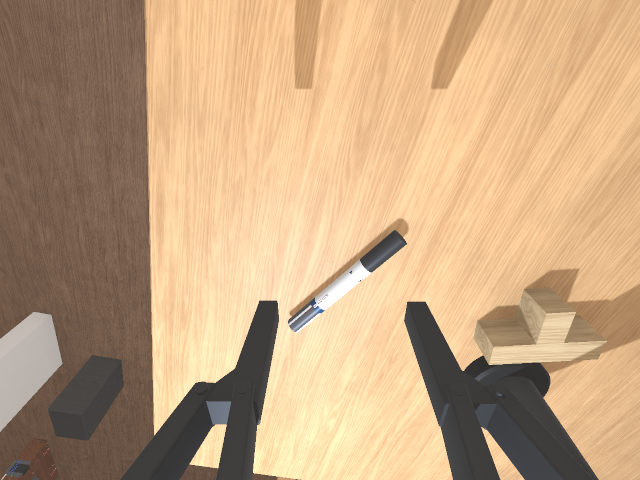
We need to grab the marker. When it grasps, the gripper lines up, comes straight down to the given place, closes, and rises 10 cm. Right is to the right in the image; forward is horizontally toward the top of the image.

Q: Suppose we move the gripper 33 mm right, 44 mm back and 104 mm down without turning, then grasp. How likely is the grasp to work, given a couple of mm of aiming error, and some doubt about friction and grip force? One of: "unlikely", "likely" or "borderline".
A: unlikely

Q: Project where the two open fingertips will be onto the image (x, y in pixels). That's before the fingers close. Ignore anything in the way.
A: (333, 269) and (407, 269)

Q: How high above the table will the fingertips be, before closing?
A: 13 mm
